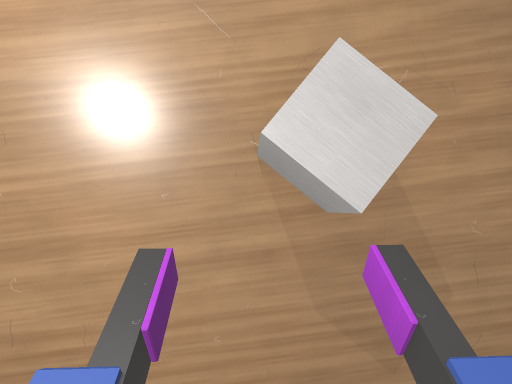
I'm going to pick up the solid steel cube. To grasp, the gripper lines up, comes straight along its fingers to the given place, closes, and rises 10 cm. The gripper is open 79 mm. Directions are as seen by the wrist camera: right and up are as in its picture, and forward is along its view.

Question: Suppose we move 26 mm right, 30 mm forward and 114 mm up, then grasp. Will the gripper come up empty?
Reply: Yes

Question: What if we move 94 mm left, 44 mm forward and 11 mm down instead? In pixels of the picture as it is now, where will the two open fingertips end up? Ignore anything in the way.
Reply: (28, 264) and (171, 262)

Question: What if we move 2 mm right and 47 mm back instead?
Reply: (135, 307) and (439, 301)

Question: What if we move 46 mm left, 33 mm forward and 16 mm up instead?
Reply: (104, 218) and (256, 216)

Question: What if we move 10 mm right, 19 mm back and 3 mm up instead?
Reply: (190, 269) and (414, 265)

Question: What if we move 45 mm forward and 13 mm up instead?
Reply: (197, 221) and (336, 219)

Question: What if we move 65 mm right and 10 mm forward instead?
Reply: (327, 258) and (500, 255)

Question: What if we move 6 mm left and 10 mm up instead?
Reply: (160, 239) and (350, 237)
